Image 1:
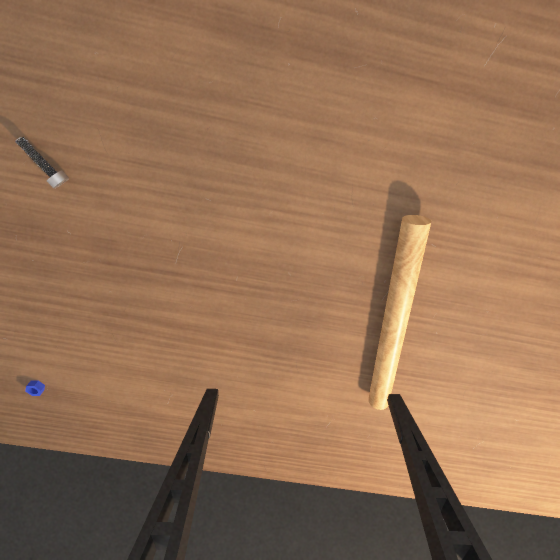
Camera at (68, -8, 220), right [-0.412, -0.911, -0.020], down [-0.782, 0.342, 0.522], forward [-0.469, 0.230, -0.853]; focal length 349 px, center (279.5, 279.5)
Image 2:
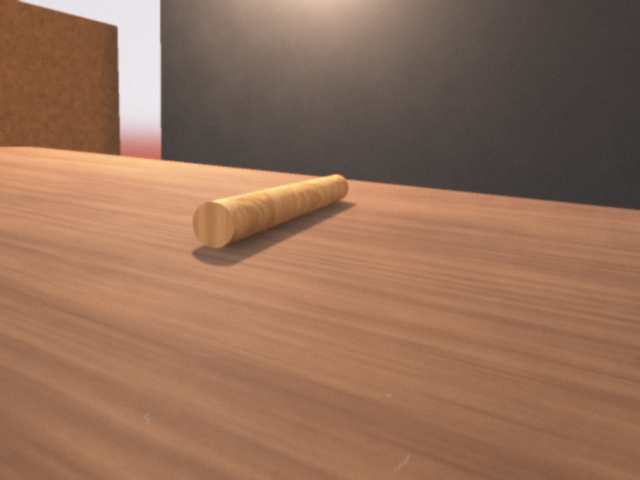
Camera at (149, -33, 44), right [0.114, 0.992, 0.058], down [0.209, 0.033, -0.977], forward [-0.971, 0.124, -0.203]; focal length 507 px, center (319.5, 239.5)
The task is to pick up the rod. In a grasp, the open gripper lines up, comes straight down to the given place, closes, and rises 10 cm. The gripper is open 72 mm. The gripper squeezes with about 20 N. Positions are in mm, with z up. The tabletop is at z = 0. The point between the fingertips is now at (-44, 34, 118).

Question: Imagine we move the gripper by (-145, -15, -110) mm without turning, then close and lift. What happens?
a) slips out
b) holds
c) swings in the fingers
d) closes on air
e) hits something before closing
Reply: b

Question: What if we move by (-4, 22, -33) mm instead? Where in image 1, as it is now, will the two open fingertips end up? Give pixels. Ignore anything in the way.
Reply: (196, 357) and (333, 361)

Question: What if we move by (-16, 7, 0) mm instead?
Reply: (222, 419) and (381, 423)

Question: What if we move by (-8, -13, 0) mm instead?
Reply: (253, 396) and (422, 401)

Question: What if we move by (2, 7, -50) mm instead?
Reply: (221, 321) and (352, 325)
